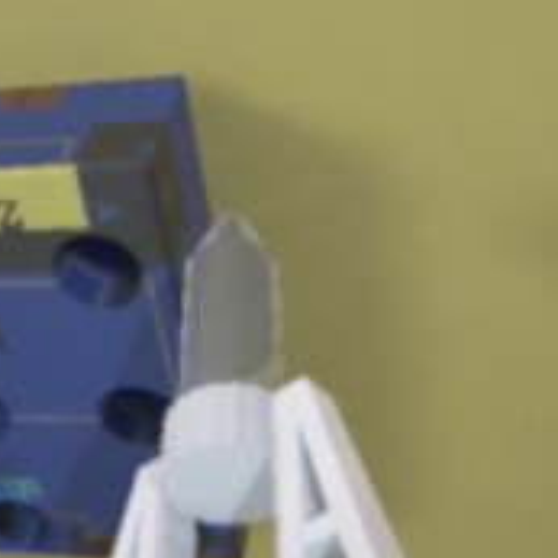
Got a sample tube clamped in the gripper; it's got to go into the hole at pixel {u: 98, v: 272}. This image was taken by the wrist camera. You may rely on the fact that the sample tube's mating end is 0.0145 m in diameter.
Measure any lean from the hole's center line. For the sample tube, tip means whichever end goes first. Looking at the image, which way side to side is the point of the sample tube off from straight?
Left
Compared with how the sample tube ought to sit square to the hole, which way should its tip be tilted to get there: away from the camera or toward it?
Away from the camera
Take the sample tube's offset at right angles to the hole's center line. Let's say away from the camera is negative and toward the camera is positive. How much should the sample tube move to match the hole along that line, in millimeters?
-24 mm
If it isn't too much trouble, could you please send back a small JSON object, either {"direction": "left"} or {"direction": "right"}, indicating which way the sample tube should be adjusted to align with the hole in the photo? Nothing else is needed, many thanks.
{"direction": "left"}
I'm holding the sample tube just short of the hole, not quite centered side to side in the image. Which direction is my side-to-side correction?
Leftward.
